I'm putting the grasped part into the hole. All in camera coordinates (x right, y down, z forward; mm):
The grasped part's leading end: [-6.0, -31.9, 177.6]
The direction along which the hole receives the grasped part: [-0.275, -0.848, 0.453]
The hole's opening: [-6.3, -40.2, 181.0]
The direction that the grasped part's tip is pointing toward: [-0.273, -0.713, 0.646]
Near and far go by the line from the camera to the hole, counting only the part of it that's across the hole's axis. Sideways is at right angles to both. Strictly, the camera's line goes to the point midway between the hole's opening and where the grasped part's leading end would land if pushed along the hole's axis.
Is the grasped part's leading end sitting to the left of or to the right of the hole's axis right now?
left
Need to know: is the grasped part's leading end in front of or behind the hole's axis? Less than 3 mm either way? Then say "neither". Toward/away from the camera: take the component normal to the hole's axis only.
neither
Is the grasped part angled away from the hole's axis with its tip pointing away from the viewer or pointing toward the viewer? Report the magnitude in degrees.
away, 13°
